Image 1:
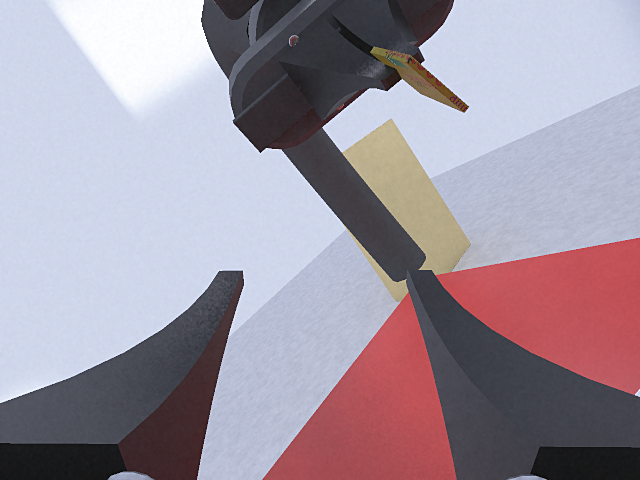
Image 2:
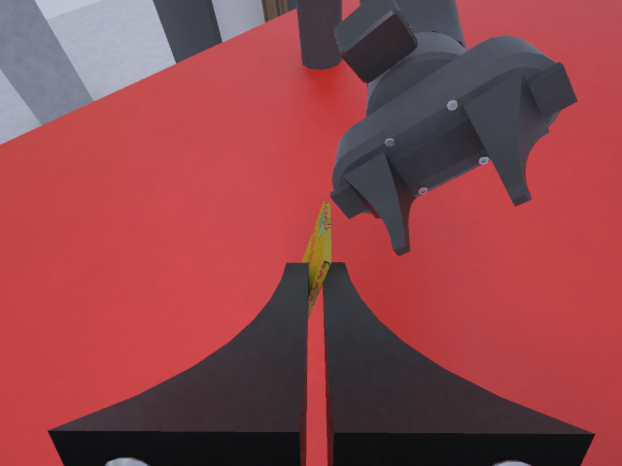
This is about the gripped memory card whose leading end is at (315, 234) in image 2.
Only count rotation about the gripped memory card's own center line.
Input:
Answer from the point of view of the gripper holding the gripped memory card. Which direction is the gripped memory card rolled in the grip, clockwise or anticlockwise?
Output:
clockwise
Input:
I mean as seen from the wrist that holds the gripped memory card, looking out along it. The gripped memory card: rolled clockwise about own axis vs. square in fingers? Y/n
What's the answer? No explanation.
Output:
yes
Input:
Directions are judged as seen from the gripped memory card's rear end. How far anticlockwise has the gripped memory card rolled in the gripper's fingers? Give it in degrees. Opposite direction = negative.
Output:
-18
